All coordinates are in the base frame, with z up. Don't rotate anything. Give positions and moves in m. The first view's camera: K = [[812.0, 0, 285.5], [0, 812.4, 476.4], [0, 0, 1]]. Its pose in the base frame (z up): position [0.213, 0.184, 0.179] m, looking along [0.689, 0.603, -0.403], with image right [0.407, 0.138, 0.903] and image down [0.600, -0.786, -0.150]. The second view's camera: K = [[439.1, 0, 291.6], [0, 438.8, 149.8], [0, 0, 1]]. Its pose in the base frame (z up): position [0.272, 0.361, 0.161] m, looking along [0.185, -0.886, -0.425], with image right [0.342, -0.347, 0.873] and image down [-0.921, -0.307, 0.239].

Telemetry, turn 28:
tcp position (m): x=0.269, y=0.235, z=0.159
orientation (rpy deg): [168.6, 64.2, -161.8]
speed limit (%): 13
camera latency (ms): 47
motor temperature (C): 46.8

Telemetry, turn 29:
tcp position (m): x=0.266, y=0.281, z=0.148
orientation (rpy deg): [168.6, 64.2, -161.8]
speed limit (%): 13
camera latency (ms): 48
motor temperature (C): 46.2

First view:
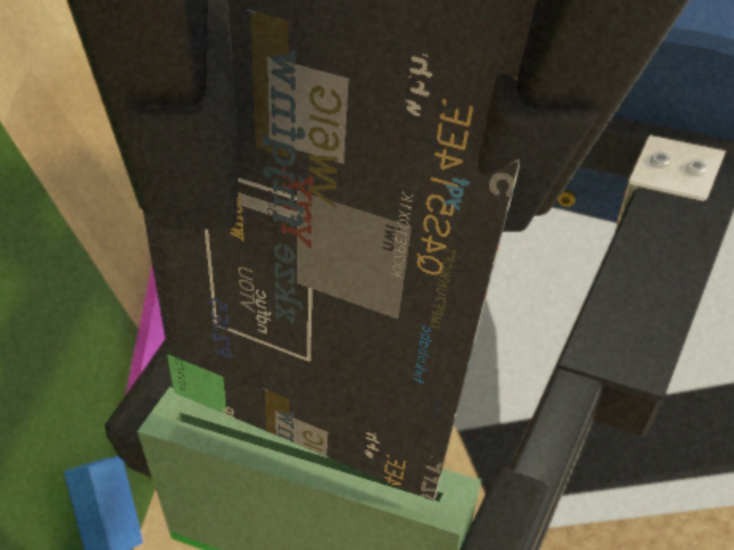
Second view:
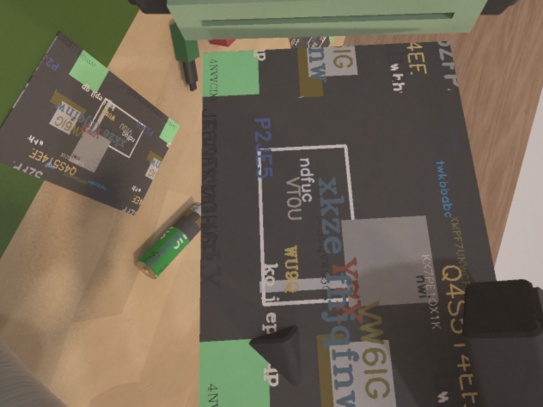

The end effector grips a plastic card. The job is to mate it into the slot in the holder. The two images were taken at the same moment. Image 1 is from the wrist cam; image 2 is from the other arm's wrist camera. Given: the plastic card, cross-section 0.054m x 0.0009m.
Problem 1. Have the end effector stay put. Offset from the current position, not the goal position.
x=0.000, y=0.000, z=0.000
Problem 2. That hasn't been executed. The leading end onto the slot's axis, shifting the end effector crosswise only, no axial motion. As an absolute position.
x=0.266, y=0.283, z=0.148
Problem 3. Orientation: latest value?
[168.6, 64.2, -161.8]
